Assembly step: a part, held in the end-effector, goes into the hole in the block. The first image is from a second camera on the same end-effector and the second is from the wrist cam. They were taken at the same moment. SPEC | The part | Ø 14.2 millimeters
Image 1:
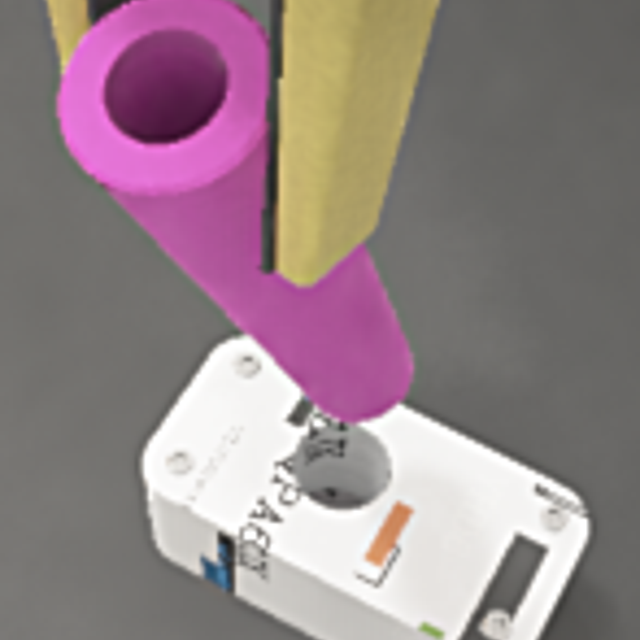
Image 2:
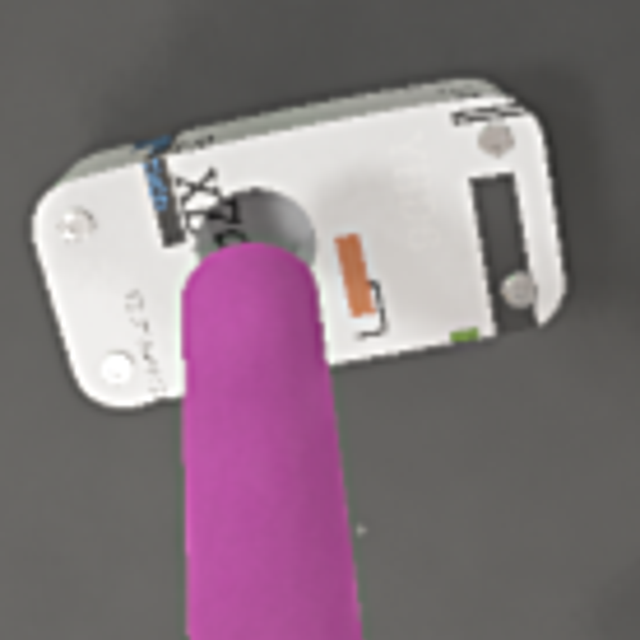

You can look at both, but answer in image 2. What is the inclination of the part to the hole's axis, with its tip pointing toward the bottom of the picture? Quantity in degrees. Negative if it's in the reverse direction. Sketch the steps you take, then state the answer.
Tip at [250, 297]
30 mm back along its center line: [265, 505]
If it were straight, that would be at [238, 386]
The difference has a component of 130.0 px toward the bottom of the picture
At about 10.79 px/mm, that's 130.0 / 10.79 = 12.0 mm
Its tail end leans asin(12.0 / 30) = 24° that way, so its tip points toward the top of the picture
So: -24

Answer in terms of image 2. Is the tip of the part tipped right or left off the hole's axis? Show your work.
Tip at [250, 297]
30 mm back along its center line: [265, 505]
If it were straight, that would be at [238, 386]
The difference has a component of 24.3 px right
At about 11.7 px/mm, that's 24.3 / 11.7 = 2.1 mm
Its tail end leans asin(2.1 / 30) = 4° that way, so its tip points left
So: left
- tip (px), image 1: [356, 368]
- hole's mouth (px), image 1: [341, 465]
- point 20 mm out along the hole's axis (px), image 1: [351, 392]
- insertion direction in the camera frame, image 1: [0.02, 0.40, 0.92]
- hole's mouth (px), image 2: [255, 245]
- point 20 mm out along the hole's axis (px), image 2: [250, 284]
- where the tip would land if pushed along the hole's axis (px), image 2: [257, 245]
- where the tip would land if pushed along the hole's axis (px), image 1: [342, 466]
